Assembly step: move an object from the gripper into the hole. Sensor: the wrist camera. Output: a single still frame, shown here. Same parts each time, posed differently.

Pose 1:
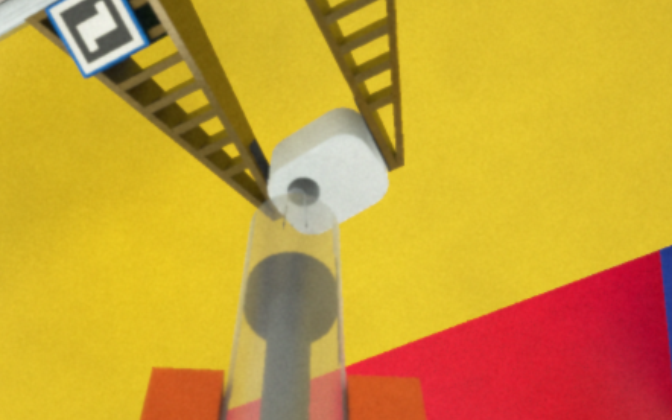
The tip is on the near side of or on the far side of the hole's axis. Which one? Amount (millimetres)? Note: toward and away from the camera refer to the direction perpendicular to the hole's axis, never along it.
0.3 mm to the far side
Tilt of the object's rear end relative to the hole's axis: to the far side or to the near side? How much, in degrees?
0°
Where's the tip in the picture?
(296, 195)
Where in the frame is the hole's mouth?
(303, 191)

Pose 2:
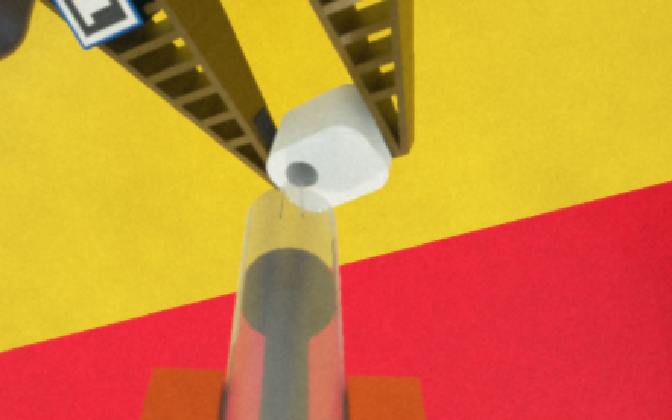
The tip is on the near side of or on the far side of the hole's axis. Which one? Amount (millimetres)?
2.6 mm to the far side
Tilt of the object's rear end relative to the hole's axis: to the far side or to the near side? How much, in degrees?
14° to the near side
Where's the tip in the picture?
(292, 185)
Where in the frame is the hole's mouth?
(301, 174)

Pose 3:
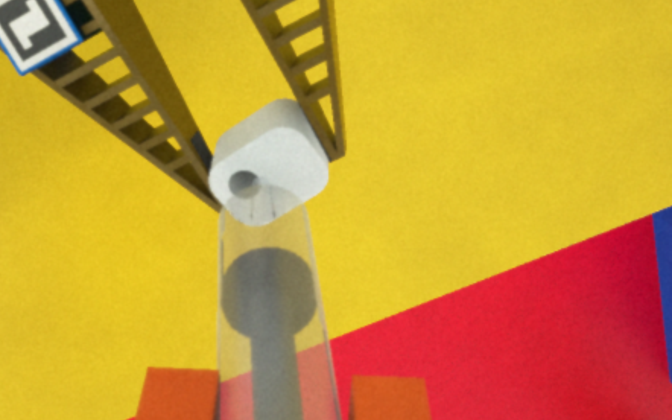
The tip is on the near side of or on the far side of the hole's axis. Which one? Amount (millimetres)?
1.9 mm to the near side
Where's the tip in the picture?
(260, 184)
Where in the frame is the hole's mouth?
(244, 184)

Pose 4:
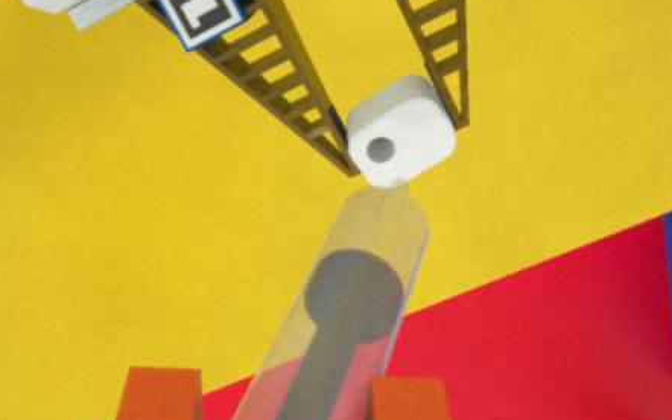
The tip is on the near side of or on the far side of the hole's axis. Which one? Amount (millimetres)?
6.4 mm to the near side
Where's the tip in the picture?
(400, 185)
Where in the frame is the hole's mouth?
(380, 150)

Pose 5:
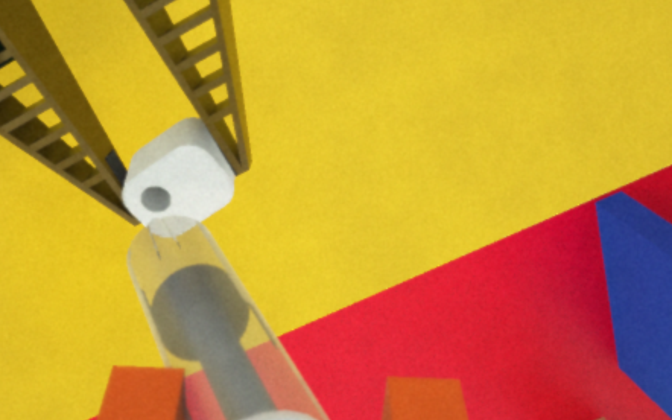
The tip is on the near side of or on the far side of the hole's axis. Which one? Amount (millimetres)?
2.7 mm to the near side
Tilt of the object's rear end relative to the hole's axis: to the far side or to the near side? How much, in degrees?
12° to the near side
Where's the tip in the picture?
(156, 226)
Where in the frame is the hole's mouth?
(155, 199)

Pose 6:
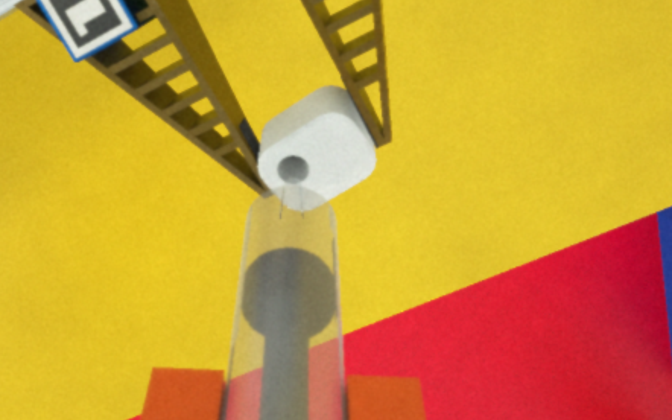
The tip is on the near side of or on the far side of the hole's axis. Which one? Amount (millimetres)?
0.0 mm
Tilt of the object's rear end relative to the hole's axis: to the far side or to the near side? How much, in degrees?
0°
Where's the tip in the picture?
(292, 185)
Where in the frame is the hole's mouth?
(293, 169)

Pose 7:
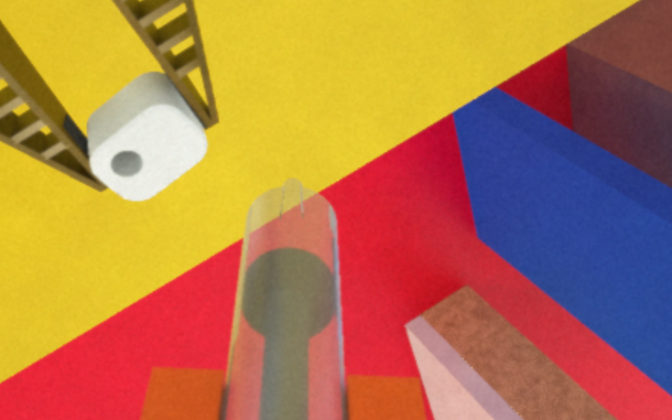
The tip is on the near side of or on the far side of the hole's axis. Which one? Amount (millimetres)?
6.4 mm to the far side
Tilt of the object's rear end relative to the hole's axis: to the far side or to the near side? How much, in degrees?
10° to the near side
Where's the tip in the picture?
(292, 185)
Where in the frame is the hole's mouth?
(126, 164)

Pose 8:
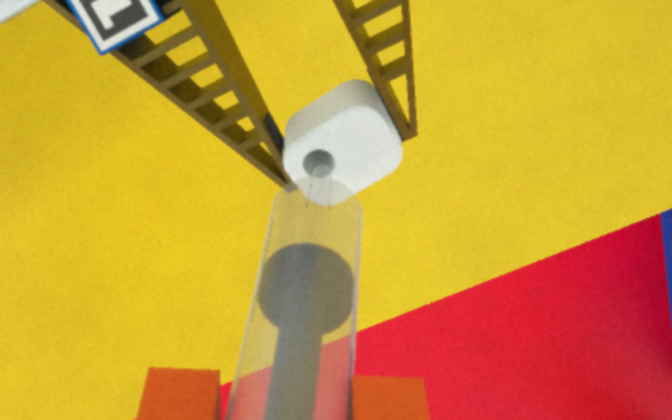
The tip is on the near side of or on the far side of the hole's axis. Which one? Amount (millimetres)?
1.8 mm to the near side
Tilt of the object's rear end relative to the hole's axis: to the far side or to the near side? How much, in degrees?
3° to the far side
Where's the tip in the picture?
(322, 172)
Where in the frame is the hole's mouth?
(318, 163)
